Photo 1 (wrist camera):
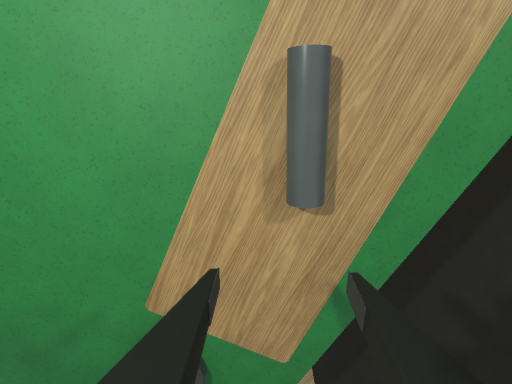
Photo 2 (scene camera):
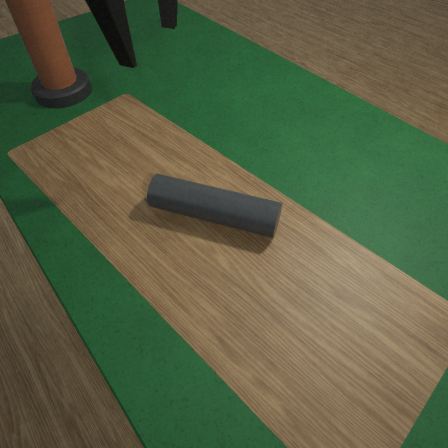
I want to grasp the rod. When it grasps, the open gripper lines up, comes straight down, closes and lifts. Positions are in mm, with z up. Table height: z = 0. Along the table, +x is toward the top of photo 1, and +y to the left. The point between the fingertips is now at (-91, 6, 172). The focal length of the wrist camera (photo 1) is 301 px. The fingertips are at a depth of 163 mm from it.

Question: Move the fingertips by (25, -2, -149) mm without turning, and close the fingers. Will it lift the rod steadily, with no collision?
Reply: No
